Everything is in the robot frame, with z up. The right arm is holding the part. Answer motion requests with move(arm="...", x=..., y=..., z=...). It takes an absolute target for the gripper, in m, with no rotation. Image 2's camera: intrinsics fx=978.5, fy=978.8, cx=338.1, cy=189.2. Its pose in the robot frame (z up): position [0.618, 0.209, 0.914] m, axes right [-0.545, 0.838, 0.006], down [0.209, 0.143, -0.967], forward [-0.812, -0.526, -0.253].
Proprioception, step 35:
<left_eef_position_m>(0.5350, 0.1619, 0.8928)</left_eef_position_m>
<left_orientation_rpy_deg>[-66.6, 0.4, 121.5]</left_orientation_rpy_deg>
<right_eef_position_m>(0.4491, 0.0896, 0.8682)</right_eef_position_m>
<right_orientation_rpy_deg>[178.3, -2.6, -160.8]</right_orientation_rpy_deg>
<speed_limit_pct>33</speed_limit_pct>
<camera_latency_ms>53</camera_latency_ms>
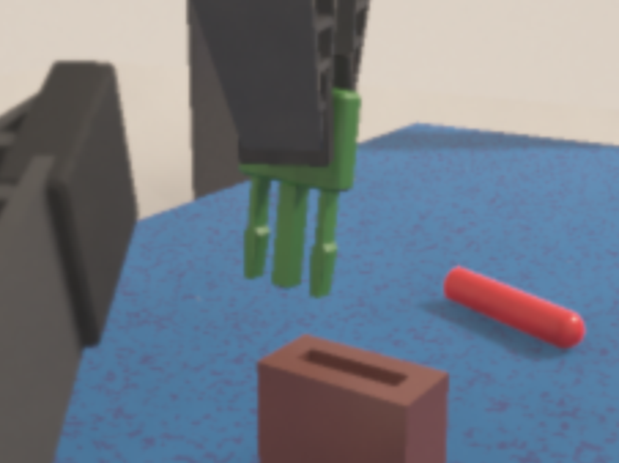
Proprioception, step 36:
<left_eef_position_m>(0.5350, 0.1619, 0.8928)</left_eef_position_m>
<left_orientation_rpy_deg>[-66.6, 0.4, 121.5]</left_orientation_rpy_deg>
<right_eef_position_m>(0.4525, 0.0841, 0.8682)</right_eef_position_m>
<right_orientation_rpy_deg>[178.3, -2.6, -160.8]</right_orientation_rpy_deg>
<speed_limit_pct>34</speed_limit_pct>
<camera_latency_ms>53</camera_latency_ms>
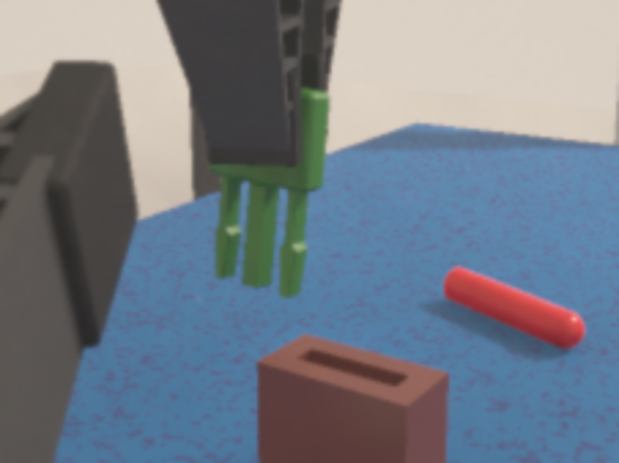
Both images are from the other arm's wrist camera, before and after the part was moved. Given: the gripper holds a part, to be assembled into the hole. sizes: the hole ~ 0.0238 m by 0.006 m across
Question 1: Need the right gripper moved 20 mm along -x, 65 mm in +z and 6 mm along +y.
move(arm="right", x=0.4325, y=0.0901, z=0.9332)

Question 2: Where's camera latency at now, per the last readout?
53 ms
